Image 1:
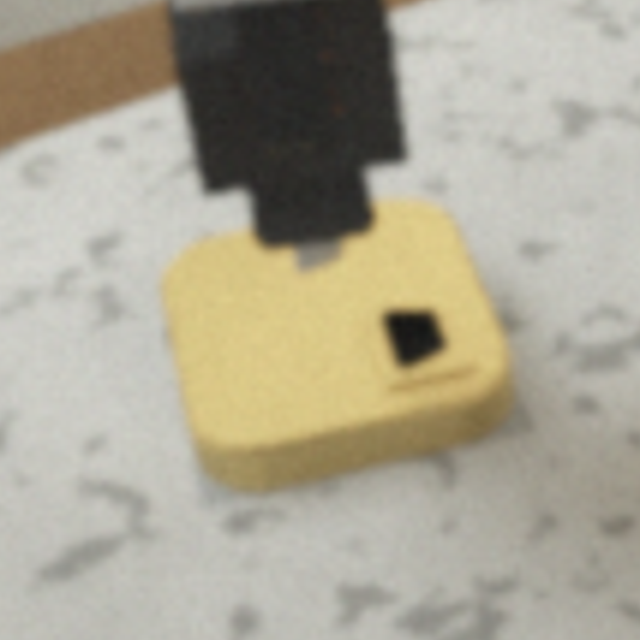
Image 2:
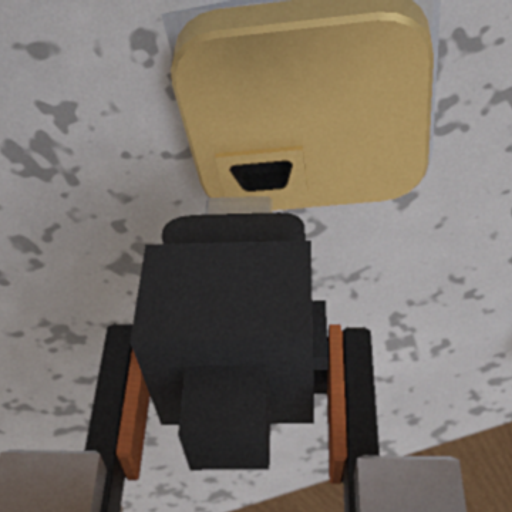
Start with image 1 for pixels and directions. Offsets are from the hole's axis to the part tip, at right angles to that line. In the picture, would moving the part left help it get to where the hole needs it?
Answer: No

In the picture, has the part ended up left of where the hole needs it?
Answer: Yes

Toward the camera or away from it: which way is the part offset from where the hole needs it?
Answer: Toward

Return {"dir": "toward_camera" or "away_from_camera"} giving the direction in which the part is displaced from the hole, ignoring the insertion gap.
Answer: {"dir": "toward_camera"}

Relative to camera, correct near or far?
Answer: Far

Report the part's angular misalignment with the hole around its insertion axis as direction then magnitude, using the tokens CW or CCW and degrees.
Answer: CW 4

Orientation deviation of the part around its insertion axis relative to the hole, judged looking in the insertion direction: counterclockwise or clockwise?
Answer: clockwise

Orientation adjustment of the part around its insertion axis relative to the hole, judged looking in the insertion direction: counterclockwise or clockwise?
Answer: counterclockwise
